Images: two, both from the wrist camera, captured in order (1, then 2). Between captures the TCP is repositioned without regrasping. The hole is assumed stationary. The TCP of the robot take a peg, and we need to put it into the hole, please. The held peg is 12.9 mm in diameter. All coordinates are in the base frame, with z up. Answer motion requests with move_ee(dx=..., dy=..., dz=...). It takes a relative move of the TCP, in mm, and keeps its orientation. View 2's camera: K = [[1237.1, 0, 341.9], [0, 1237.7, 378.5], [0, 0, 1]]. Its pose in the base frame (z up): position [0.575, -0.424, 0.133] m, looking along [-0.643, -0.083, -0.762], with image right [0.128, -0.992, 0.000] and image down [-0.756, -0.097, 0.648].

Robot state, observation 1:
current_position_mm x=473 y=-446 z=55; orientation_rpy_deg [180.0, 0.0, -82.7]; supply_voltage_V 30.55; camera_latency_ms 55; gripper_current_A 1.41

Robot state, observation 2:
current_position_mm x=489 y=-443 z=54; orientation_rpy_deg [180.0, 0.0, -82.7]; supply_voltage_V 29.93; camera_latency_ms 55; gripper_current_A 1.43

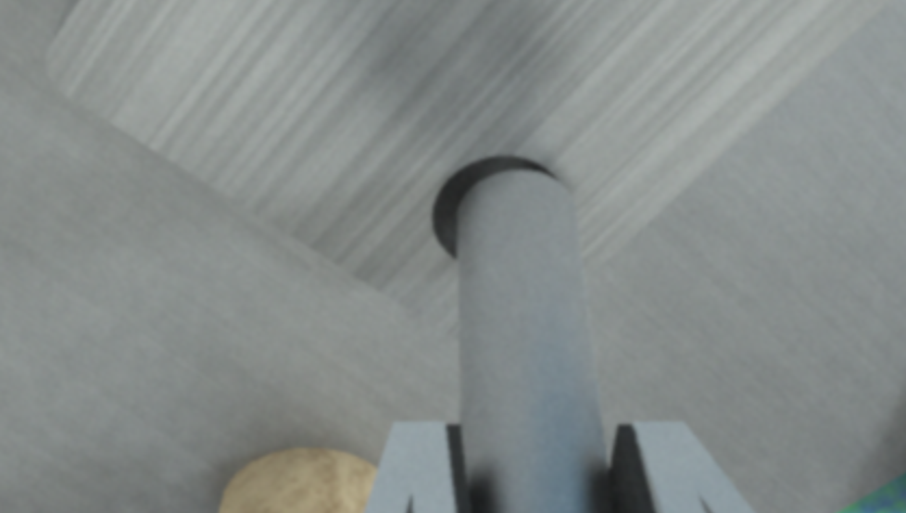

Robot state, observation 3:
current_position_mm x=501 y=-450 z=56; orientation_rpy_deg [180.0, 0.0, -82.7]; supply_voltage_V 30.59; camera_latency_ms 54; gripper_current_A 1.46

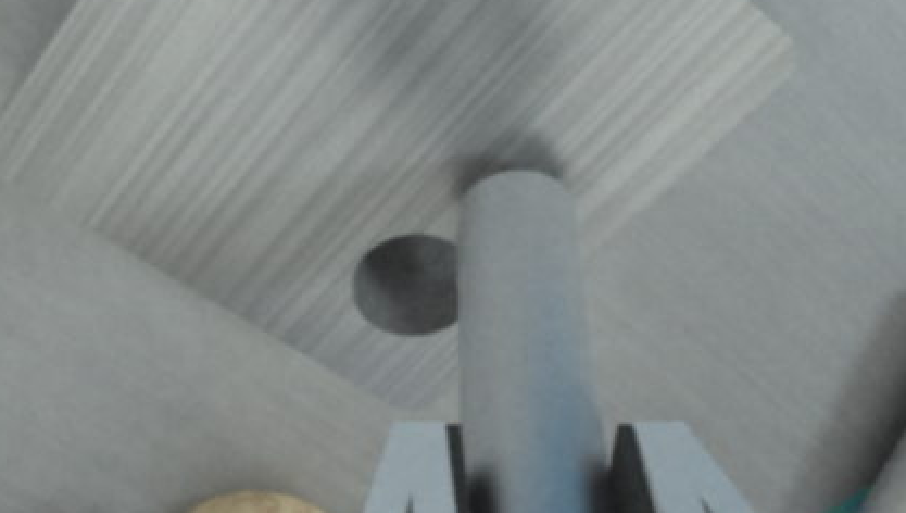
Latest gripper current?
1.46 A

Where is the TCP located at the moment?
x=501 y=-450 z=56

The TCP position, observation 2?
x=489 y=-443 z=54

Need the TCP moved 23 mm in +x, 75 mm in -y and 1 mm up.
move_ee(dx=23, dy=-75, dz=1)
